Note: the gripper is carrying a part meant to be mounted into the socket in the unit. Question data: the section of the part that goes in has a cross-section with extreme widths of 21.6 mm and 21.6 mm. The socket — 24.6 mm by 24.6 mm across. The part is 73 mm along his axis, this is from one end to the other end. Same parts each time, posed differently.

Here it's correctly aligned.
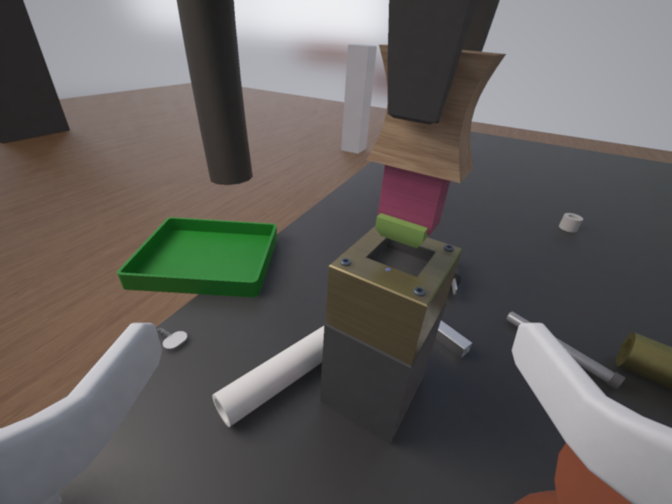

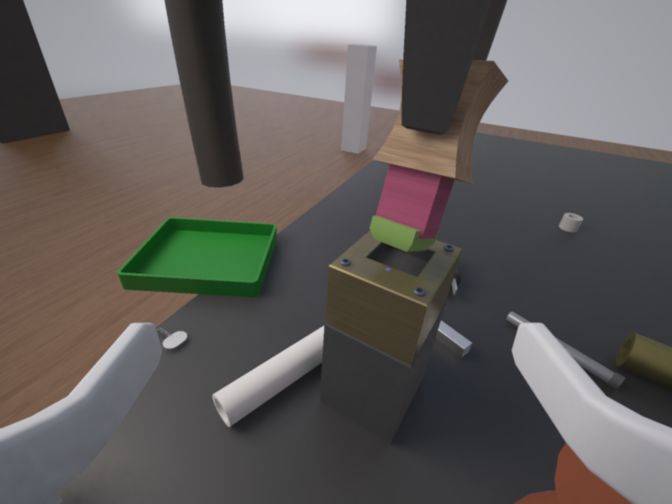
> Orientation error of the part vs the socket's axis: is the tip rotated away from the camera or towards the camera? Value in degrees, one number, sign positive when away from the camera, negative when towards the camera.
-20.3
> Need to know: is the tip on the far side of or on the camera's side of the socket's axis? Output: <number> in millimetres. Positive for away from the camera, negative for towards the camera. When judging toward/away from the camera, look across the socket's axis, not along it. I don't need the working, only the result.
-6
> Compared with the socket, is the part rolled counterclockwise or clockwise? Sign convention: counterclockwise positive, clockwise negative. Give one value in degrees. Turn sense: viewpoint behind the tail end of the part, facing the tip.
-12.2
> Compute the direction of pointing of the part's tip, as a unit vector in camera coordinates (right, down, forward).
[-0.24, 0.94, 0.25]

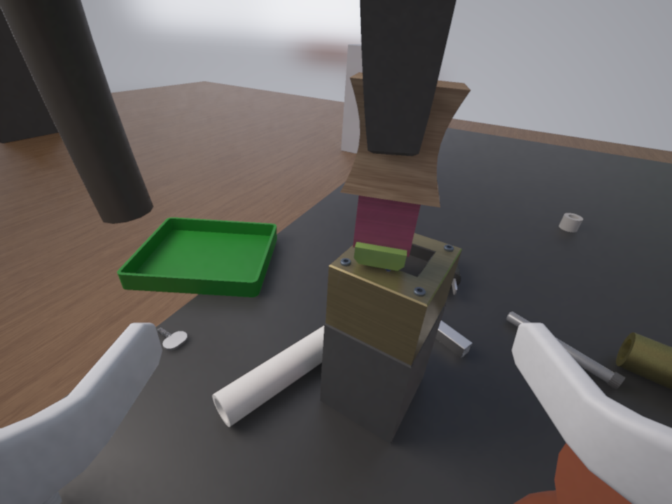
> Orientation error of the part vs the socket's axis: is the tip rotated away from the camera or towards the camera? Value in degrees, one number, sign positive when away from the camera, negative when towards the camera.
-0.4
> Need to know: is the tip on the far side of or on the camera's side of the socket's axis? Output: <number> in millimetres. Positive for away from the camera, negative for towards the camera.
-8
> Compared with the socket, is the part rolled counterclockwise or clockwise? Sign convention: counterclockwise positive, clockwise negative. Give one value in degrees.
20.0
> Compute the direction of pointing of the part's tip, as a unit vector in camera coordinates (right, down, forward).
[-0.07, 0.83, 0.55]

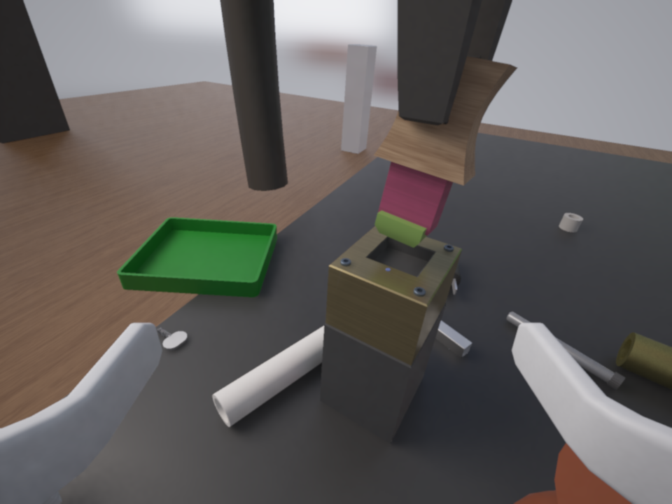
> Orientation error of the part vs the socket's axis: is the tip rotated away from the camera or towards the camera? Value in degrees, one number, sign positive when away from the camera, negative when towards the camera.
-3.6
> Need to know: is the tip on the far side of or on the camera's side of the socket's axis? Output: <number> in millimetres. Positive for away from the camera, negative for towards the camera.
2
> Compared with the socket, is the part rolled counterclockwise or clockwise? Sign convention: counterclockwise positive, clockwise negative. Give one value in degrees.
-0.7
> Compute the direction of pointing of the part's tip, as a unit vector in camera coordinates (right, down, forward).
[-0.17, 0.84, 0.52]

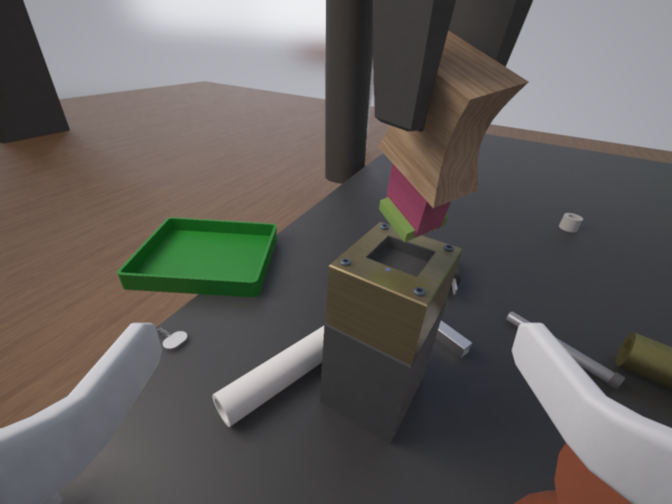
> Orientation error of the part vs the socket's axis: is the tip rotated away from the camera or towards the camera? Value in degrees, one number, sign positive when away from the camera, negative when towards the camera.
20.7
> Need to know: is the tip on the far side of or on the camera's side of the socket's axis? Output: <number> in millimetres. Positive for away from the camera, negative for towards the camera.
5
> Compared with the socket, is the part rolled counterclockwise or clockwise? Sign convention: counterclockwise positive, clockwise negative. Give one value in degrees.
-31.0
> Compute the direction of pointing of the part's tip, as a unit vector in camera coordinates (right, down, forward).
[-0.01, 0.58, 0.81]

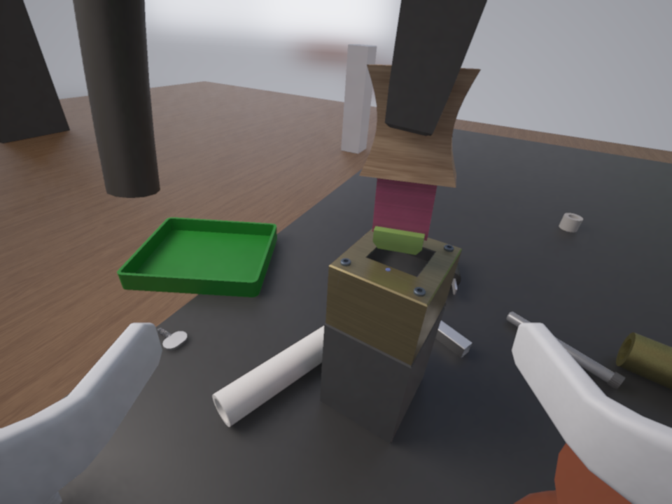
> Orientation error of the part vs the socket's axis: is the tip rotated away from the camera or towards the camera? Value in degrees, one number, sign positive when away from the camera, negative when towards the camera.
-3.4
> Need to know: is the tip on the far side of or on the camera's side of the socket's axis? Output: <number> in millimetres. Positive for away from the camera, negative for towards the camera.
1
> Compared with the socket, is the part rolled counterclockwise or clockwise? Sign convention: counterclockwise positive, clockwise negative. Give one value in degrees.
14.1
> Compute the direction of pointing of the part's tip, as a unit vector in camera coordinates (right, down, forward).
[-0.03, 0.87, 0.50]

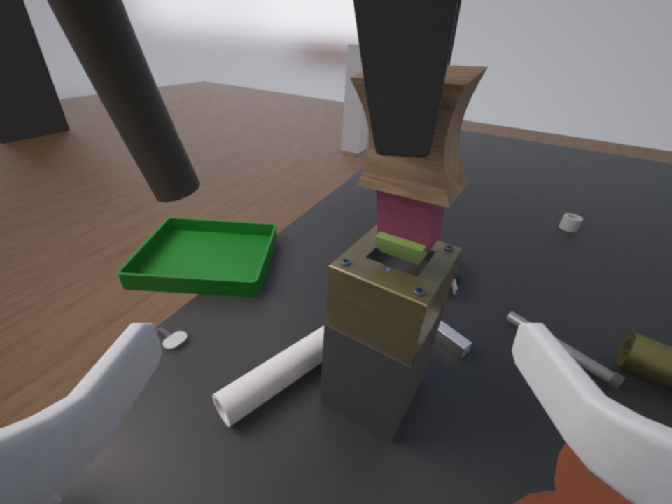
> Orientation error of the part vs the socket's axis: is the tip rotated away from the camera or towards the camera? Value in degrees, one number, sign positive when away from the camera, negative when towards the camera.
8.9
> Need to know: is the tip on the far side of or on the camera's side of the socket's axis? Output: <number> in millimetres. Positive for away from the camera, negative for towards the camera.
-3
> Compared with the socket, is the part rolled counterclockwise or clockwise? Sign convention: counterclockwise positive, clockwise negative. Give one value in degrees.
-3.1
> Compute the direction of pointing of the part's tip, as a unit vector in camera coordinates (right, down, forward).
[0.10, 0.76, 0.65]

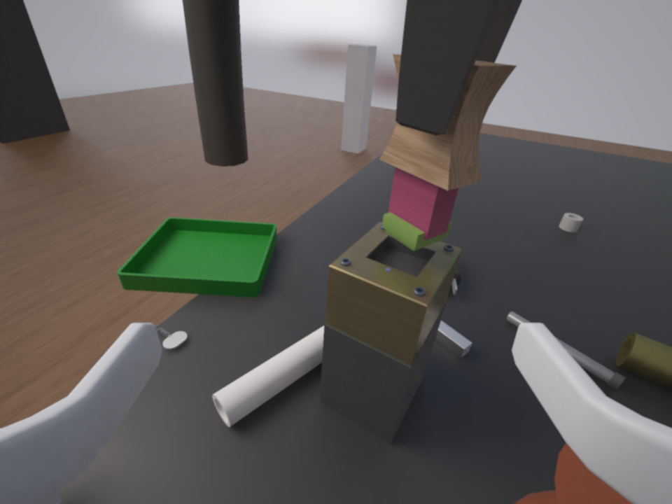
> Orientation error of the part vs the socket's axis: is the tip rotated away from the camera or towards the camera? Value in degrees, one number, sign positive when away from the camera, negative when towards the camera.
0.1
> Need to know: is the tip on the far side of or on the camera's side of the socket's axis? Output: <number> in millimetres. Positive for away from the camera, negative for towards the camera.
4
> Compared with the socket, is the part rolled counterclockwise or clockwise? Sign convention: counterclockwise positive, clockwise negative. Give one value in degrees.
-23.6
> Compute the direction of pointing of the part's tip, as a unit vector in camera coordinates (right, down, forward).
[-0.06, 0.83, 0.55]
